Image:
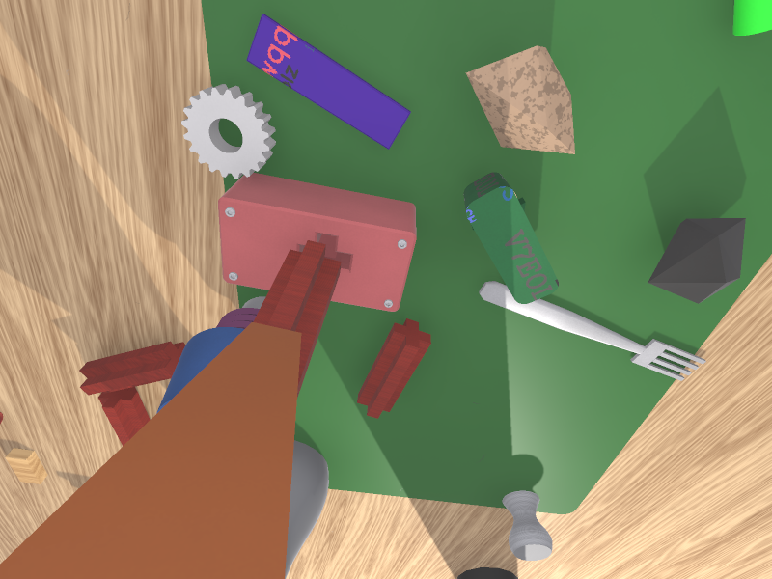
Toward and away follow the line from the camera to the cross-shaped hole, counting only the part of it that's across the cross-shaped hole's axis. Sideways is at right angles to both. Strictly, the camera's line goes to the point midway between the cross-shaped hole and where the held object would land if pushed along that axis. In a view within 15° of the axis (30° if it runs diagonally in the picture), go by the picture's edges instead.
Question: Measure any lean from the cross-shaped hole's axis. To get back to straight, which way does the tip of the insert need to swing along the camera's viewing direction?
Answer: Away from the camera

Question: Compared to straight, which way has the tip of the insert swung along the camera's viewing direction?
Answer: Toward the camera

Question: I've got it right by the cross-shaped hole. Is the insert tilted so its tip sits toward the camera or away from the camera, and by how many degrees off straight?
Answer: Tip toward the camera, 11°

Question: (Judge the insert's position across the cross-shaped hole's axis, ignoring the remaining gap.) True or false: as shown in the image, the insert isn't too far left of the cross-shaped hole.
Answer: False

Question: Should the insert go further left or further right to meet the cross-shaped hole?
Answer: right

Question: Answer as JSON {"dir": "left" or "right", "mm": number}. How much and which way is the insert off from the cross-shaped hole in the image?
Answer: {"dir": "left", "mm": 3.1}

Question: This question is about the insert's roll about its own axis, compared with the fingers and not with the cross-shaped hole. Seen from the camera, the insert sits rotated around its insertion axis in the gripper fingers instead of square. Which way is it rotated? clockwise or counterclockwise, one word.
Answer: counterclockwise
